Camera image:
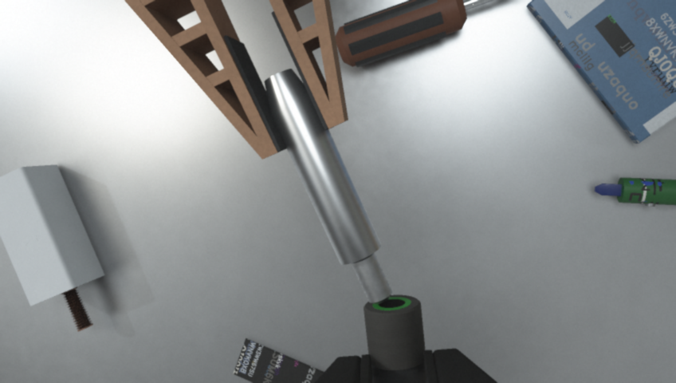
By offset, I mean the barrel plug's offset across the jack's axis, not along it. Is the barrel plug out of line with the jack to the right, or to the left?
left
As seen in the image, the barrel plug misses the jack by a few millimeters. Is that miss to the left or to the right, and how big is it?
To the left, 2.0 mm
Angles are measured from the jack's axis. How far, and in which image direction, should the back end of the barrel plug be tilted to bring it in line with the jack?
18° to the right
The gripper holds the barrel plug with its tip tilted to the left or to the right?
The tip is tilted to the right.
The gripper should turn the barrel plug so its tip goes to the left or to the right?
So the tip goes to the left.
